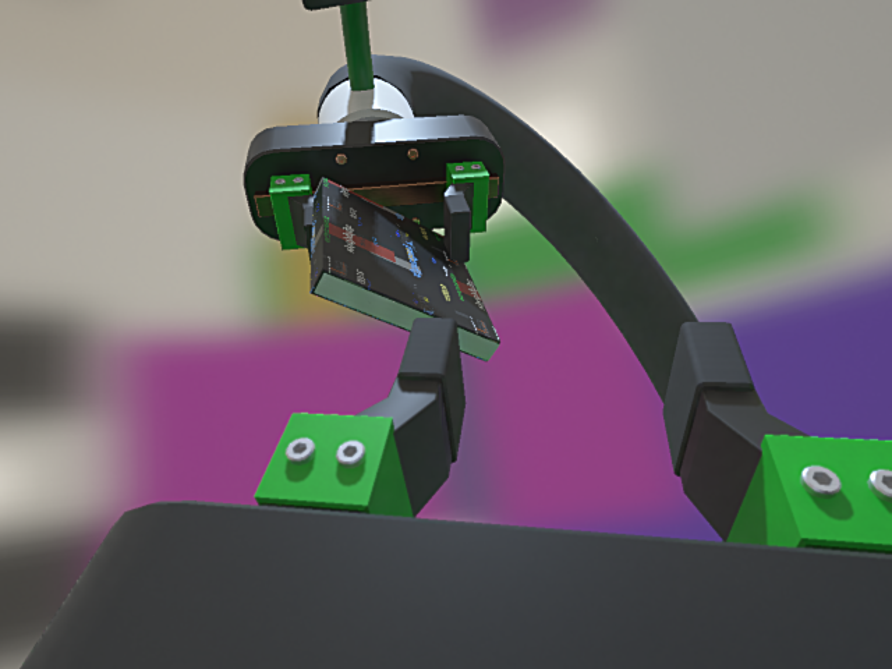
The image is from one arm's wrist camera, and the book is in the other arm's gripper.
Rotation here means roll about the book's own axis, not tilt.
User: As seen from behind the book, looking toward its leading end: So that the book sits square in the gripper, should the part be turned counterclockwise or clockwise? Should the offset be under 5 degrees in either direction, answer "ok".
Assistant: clockwise
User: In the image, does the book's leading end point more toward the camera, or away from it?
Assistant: toward
